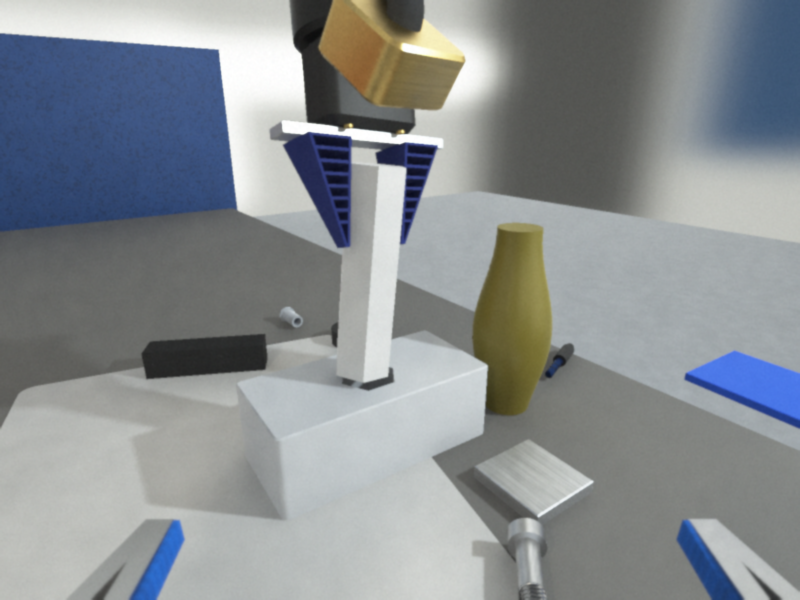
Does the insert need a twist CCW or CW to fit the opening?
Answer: It needs a 4° twist CW.
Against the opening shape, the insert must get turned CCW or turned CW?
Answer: CW
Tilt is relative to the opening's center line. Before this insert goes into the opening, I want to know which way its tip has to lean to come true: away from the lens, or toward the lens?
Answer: Away from the lens
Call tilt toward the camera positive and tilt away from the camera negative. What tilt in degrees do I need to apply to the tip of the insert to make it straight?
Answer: -3°
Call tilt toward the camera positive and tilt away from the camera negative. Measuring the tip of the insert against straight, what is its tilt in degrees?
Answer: +3°
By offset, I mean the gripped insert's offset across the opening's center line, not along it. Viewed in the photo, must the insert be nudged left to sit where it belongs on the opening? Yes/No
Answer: No
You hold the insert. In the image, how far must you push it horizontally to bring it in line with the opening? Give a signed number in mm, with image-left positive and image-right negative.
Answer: -4 mm
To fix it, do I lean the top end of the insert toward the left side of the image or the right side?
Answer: Left side
